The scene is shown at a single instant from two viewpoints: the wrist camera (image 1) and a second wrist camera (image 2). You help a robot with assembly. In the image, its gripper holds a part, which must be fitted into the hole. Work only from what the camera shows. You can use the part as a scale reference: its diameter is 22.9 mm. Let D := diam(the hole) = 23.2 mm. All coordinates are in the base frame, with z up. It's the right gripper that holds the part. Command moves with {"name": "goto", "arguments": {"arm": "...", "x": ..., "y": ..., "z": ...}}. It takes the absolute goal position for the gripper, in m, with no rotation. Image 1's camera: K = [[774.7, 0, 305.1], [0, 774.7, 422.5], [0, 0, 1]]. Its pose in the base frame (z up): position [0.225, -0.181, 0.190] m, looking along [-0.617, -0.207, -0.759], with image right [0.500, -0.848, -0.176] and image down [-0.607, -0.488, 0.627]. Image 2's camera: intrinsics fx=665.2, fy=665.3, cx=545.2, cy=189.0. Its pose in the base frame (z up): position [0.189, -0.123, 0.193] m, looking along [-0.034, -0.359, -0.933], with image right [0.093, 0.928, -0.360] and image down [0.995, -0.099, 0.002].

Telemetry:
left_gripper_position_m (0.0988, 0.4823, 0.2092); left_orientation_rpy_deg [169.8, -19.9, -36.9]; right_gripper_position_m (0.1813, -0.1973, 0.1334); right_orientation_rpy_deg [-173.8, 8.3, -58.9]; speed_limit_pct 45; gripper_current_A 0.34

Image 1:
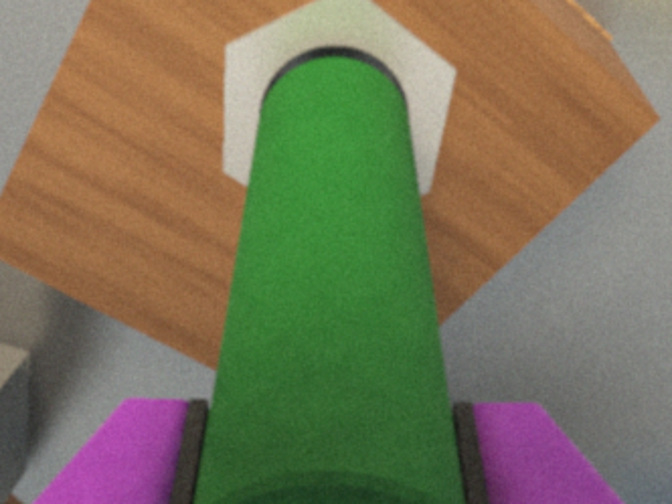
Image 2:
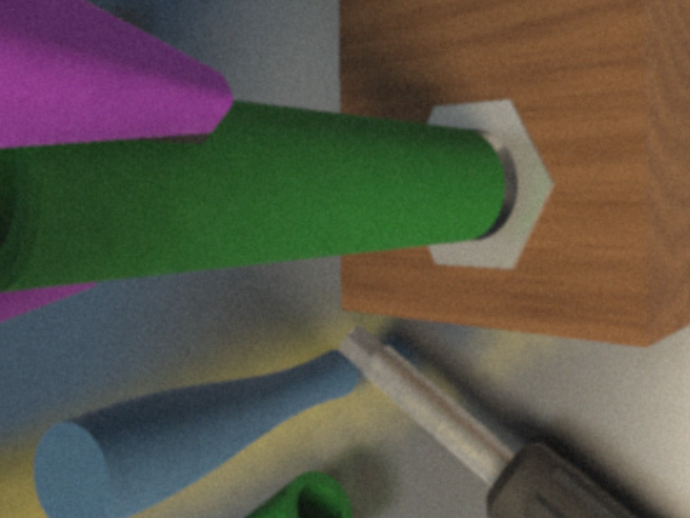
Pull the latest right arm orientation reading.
[-173.8, 8.3, -58.9]

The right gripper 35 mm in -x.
{"name": "goto", "arguments": {"arm": "right", "x": 0.1463, "y": -0.1973, "z": 0.1334}}
